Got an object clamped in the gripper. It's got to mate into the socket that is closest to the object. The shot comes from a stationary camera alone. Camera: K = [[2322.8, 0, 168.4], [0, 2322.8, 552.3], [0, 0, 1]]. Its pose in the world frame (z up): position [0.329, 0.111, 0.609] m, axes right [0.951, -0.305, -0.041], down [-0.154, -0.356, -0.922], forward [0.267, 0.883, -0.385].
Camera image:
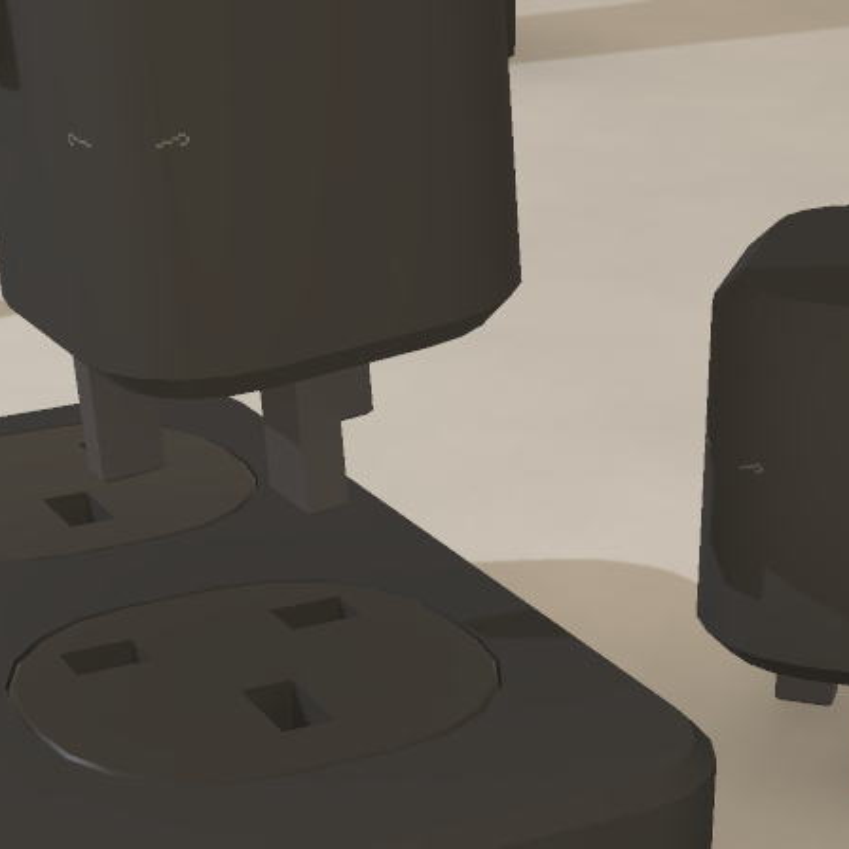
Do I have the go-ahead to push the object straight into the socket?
Not yet. Swing the object's back end 4 degrees right, pivoting on its tip. Shift the object 2.5 mm left and 7.7 mm to the near side. Then guide it straight in.

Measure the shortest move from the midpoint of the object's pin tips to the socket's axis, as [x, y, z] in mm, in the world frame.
[-4.9, -6.5, 0.0]

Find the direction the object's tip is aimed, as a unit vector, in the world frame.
[0.08, 0.00, -1.00]
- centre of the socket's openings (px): [252, 672]
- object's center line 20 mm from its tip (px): [252, 267]
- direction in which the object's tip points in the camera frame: [0.12, 0.91, 0.40]
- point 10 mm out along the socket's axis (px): [249, 573]
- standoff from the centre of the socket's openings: 16.6 mm
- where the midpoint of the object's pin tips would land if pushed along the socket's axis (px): [278, 636]
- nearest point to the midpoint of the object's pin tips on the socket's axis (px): [247, 505]
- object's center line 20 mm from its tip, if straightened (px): [269, 264]
